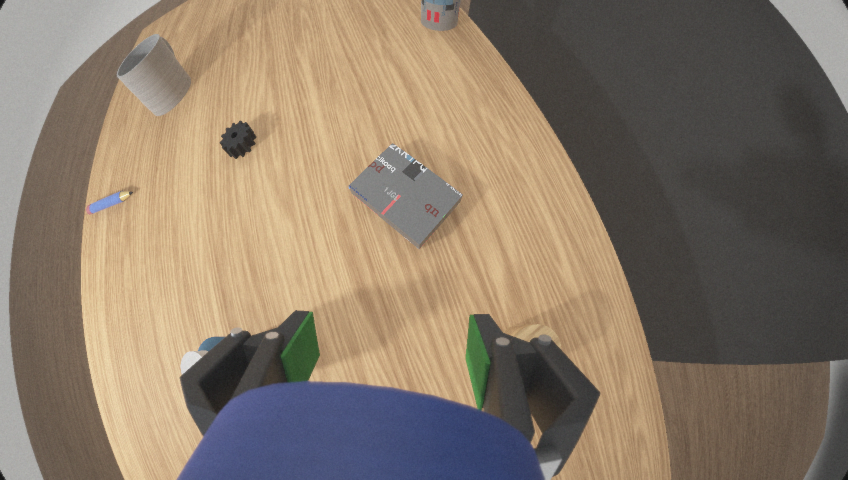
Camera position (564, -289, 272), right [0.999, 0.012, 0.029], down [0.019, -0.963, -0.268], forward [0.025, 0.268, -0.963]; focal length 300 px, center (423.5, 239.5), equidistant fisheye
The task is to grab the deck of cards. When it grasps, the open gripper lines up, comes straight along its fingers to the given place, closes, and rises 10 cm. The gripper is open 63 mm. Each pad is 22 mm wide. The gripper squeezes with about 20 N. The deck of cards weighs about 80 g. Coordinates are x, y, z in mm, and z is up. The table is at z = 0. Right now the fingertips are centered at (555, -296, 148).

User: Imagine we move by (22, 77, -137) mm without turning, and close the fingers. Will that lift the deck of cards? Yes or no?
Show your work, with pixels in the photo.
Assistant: Open fingertips: (394, 242) and (464, 243)
Their height above the table: 11 mm
Way in: clear.
The fingers overlap it by 7 mm from their tips.
They meet a corner or a slope.
That's too steep for friction to hold.
Answer: No

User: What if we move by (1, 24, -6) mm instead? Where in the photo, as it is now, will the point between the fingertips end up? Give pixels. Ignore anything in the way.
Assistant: (396, 281)

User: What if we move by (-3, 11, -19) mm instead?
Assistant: (387, 313)

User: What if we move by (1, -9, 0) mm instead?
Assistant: (392, 360)

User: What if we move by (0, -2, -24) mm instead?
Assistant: (394, 338)

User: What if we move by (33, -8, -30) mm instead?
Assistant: (460, 351)

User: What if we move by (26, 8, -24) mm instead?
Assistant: (447, 318)

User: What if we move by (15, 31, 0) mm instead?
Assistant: (428, 264)

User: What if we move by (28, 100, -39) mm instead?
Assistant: (447, 167)
